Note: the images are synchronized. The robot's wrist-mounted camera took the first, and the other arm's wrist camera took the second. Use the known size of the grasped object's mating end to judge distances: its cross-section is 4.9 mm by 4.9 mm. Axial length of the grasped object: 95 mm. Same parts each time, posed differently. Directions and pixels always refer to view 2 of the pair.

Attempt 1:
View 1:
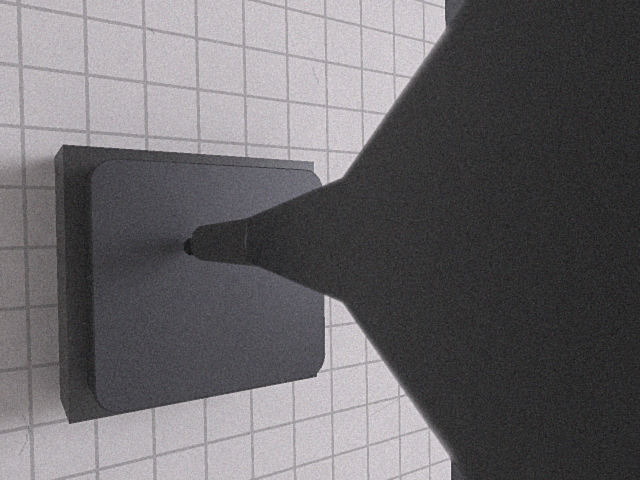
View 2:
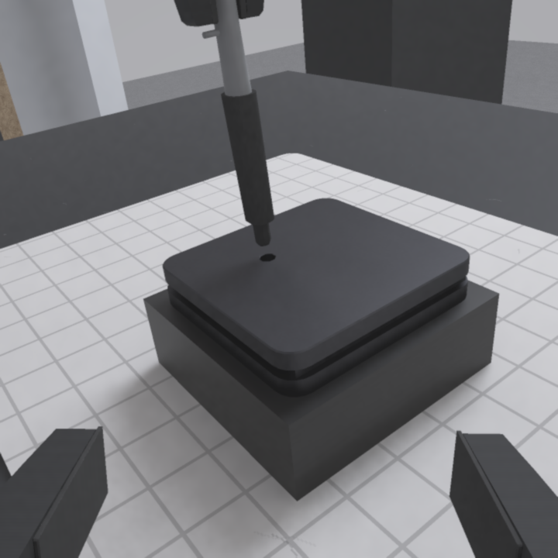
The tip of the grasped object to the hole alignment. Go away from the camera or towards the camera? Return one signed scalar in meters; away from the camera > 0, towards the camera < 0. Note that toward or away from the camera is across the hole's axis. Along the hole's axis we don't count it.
-0.0009
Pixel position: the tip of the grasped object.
[264, 243]
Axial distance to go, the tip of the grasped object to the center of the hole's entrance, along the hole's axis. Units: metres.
0.0048 m

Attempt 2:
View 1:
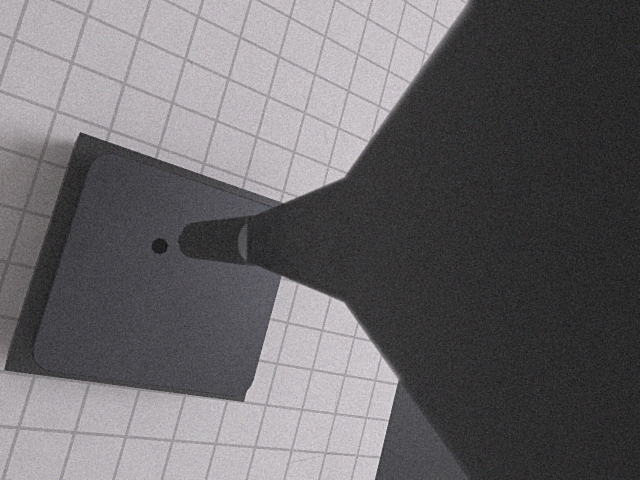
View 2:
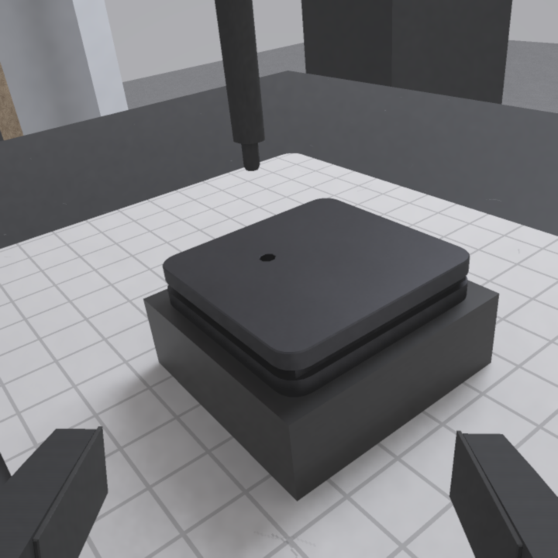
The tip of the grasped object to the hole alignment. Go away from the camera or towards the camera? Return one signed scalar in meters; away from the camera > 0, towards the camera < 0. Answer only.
-0.0030
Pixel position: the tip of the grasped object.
[252, 169]
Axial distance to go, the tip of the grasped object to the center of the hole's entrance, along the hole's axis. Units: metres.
0.0298 m

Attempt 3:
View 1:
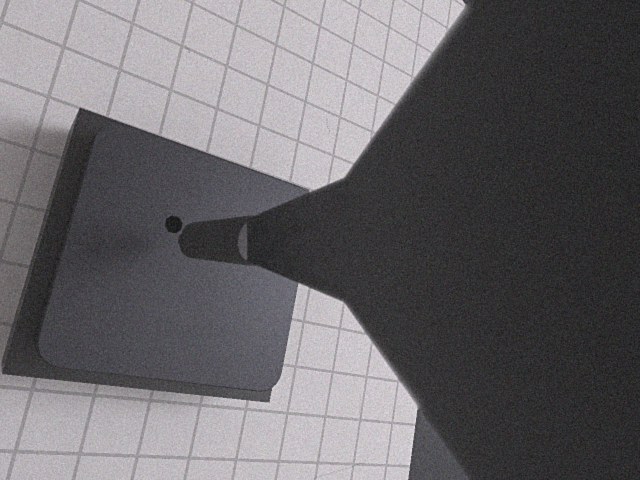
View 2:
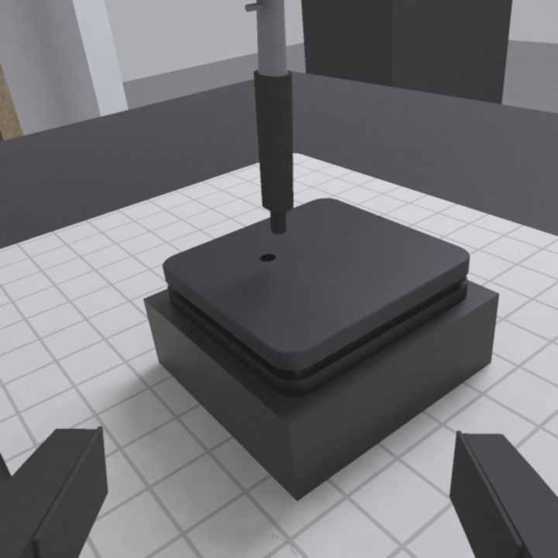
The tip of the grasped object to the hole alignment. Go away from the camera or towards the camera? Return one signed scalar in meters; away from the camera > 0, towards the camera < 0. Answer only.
+0.0038
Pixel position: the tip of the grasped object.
[278, 231]
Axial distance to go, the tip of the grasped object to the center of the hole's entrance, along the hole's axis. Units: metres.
0.0108 m

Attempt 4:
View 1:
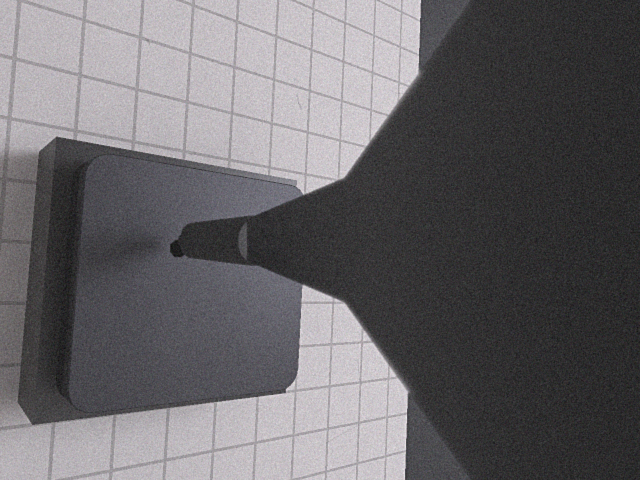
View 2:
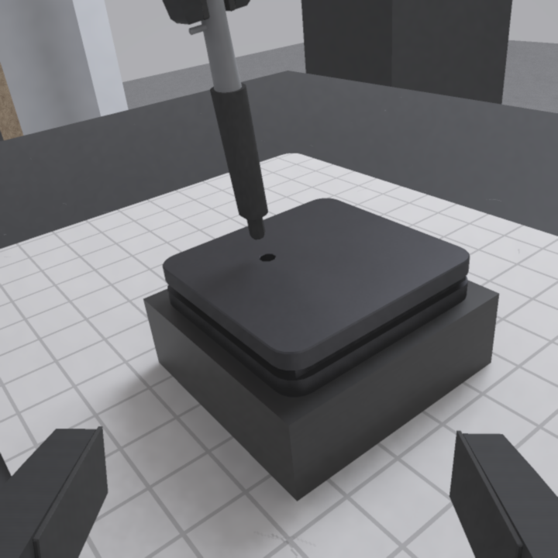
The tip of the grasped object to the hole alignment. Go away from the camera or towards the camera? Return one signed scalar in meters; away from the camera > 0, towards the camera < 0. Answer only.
-0.0013
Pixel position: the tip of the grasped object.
[258, 236]
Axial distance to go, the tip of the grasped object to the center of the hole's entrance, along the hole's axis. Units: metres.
0.0074 m

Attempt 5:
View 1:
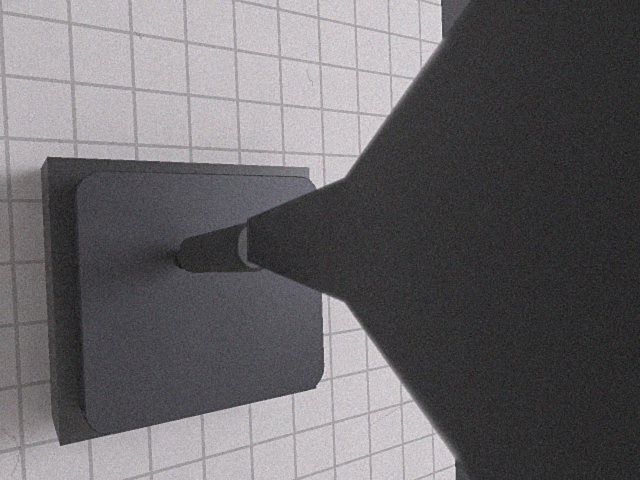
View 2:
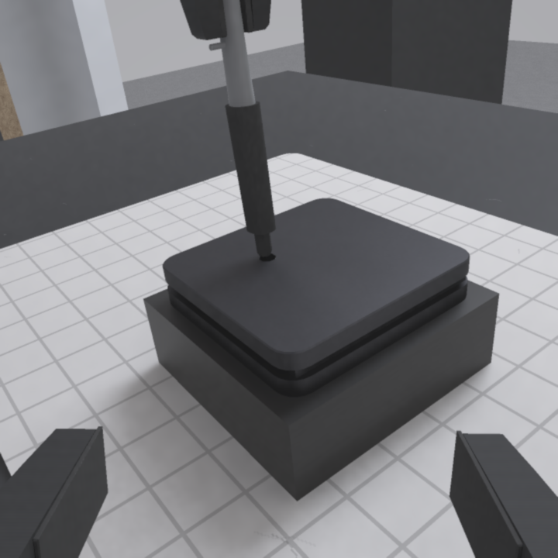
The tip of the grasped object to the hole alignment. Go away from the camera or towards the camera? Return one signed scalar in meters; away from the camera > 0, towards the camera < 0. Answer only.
-0.0009
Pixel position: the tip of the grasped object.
[265, 254]
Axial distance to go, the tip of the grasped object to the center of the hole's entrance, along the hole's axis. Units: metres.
0.0008 m

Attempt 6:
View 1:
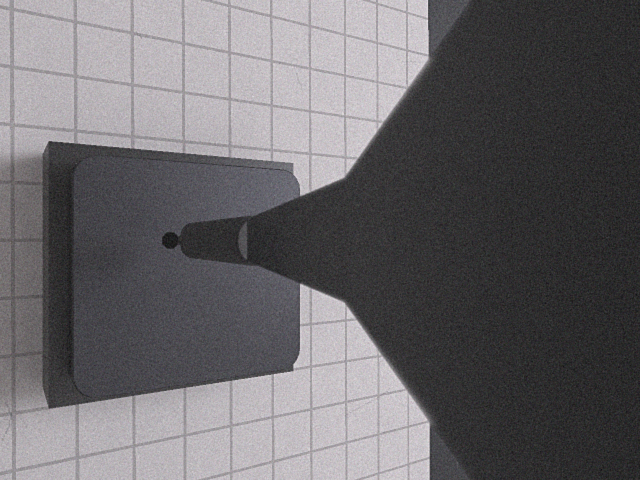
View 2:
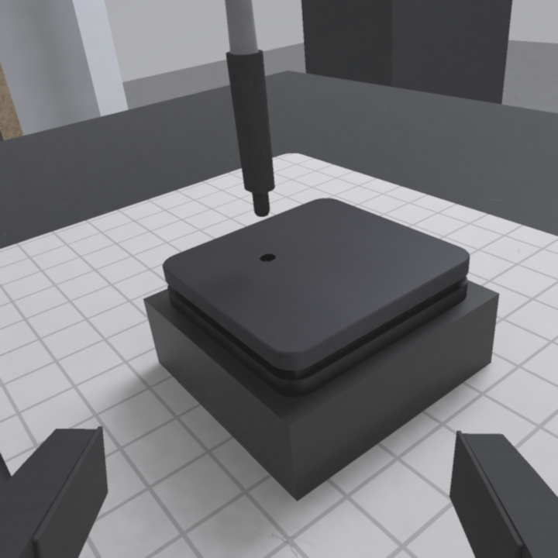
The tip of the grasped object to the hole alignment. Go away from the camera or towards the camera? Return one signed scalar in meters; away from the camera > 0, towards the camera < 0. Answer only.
0.0000
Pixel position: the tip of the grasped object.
[262, 214]
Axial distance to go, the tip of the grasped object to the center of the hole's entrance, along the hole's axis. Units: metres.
0.0156 m
